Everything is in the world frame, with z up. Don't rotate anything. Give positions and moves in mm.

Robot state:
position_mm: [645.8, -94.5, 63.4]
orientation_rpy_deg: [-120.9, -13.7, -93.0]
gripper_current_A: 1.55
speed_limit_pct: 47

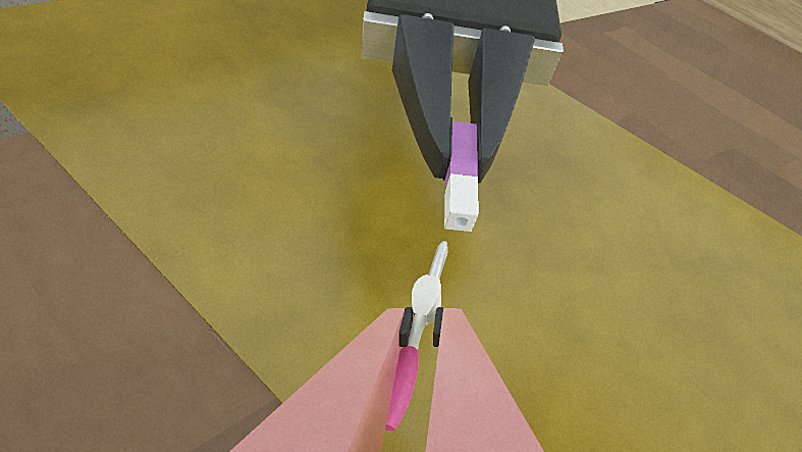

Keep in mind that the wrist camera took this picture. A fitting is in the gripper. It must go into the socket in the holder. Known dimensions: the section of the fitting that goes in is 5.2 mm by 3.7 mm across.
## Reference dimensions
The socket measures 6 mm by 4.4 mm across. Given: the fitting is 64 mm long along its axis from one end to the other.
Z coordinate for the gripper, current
63.4 mm
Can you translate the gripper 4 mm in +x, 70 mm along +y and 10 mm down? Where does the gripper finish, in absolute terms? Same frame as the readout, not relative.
[649.8, -24.5, 53.4]
